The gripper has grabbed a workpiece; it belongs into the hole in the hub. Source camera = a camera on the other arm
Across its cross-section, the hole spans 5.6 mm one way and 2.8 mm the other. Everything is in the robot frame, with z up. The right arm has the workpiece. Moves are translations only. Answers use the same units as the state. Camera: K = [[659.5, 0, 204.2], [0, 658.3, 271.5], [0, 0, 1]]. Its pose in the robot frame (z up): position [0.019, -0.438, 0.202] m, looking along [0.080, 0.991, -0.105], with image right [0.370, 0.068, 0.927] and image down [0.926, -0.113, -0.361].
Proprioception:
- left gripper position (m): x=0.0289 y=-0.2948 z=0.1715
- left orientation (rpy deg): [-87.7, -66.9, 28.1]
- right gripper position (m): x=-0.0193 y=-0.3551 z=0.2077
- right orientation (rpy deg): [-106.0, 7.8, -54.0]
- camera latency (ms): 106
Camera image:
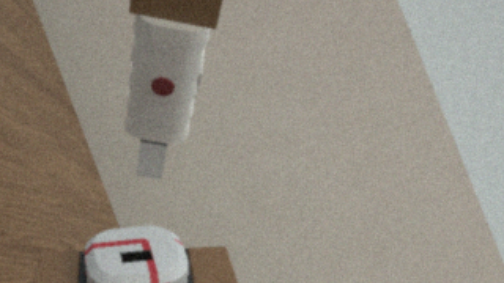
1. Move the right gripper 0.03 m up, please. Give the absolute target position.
x=-0.0193 y=-0.3551 z=0.2377
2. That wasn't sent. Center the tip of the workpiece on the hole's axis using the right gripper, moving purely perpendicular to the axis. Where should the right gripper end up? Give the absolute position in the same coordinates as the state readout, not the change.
x=-0.0135 y=-0.3649 z=0.2045
